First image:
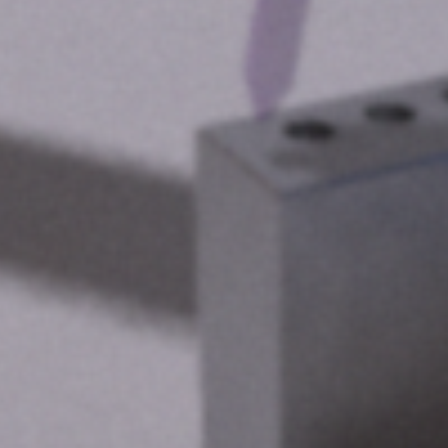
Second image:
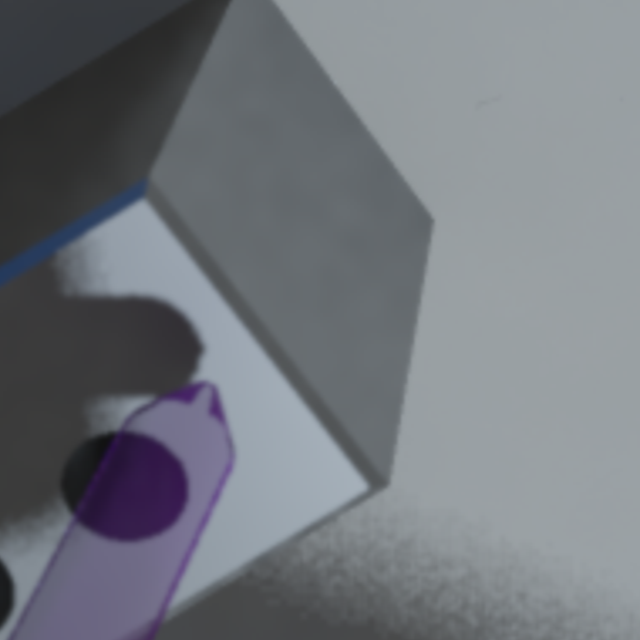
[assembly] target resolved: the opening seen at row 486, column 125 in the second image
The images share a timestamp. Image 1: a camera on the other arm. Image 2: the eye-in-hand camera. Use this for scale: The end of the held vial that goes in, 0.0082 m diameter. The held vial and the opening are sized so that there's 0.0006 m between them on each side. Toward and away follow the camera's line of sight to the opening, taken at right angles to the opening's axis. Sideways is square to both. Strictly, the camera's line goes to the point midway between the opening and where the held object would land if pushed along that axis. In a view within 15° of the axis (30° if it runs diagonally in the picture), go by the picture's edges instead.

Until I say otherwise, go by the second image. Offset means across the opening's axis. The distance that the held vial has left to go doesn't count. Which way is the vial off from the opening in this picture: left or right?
right

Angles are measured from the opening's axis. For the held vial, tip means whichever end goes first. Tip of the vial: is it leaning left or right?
Right.

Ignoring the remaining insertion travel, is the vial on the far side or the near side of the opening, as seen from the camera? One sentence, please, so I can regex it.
It is on the near side.

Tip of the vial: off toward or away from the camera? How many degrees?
Toward, 14°

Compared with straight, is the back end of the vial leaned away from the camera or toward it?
Away from the camera
